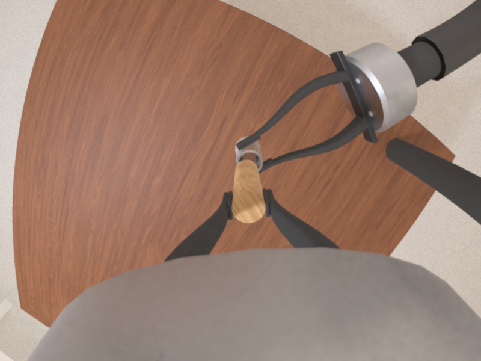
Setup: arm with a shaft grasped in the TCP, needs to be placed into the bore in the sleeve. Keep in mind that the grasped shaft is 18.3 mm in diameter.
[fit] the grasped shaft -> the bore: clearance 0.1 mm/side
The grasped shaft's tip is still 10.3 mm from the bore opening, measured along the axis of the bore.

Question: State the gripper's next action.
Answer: Swing the shaft's back end 6° farther from the camera, pivoting on its tip. Shift the shaft 3.2 mm right and 3.0 mm closer to the camera. Then push it straight in.
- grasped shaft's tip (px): (246, 170)
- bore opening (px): (249, 162)
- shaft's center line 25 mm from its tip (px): (247, 179)
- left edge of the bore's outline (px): (238, 163)
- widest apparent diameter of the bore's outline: 22 px
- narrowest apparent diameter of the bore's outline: 20 px
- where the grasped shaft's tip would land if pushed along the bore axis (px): (246, 166)
